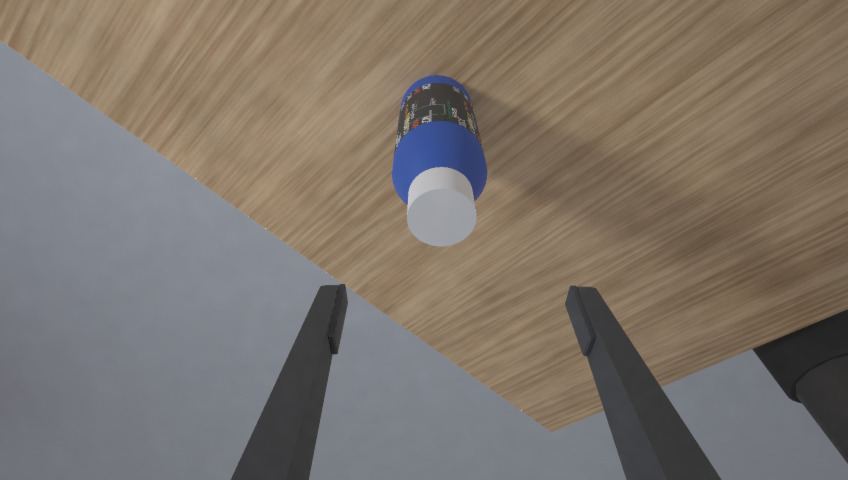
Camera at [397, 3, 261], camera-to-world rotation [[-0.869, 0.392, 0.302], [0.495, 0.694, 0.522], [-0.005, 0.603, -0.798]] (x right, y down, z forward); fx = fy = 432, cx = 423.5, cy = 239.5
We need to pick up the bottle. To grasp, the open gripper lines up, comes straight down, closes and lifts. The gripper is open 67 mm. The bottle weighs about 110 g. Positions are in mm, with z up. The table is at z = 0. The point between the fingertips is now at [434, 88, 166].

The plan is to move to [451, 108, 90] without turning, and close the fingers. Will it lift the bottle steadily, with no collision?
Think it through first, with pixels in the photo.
Open fingertips: [365, 220] and [504, 221]
Their height above the table: 90 mm
Way in: clear.
The fingers overlap it by 4 mm from their tips.
They meet a corner or a slope.
That's too steep for friction to hold.
Answer: No

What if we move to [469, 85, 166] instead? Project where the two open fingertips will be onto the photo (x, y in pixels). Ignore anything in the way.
[252, 324] and [459, 326]

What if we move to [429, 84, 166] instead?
[353, 278] and [579, 280]
